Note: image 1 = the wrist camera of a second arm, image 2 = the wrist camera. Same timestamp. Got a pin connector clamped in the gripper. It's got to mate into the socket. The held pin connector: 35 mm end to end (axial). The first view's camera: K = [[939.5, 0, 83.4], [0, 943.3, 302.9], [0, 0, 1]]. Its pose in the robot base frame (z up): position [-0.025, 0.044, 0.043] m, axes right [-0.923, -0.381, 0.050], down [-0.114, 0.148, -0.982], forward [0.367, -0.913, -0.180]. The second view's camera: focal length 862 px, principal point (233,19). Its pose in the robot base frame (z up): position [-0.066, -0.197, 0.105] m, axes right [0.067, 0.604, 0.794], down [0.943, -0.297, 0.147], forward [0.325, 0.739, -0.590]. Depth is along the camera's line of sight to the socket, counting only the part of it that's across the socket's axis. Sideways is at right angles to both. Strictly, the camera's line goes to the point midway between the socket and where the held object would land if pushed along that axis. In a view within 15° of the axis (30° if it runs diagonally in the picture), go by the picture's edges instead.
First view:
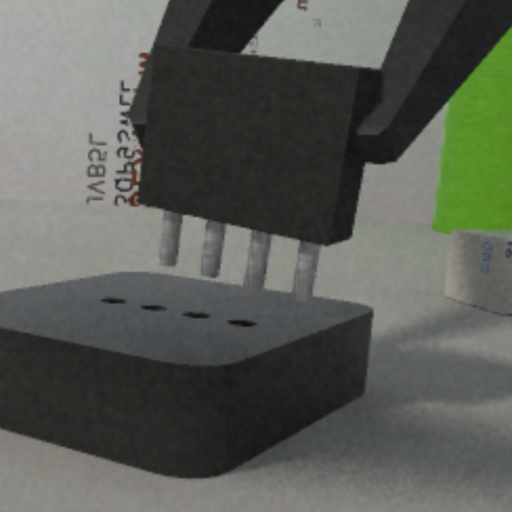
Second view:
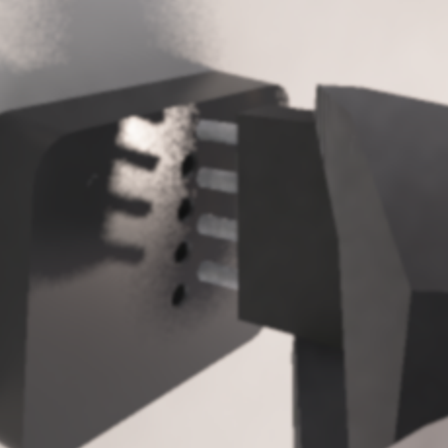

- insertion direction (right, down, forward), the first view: [-0.05, 0.98, 0.18]
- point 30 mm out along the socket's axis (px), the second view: (332,288)
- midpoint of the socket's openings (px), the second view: (184,231)
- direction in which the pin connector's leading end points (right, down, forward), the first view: [-0.10, 0.95, 0.28]
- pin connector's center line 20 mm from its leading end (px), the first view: (249,154)
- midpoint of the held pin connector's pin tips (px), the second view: (202,200)
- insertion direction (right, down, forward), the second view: [-0.79, -0.15, 0.59]
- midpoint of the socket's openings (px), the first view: (175,311)
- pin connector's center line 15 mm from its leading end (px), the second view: (280,215)

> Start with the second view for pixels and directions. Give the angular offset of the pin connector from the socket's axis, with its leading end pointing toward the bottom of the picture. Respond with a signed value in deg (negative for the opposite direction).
7
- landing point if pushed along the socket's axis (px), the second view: (176,191)
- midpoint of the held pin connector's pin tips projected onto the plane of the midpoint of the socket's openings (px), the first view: (228,316)

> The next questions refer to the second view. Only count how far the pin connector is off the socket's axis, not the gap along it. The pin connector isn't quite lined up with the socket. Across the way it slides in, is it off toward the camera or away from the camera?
toward

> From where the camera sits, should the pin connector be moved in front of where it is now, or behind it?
behind
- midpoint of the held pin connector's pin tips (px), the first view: (230,280)
